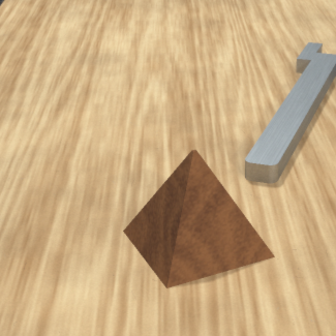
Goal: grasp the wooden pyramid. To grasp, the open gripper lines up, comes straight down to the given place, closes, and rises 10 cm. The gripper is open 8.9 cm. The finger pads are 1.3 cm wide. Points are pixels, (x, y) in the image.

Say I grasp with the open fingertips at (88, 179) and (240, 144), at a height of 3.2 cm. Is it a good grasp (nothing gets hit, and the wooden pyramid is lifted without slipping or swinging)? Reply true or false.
false
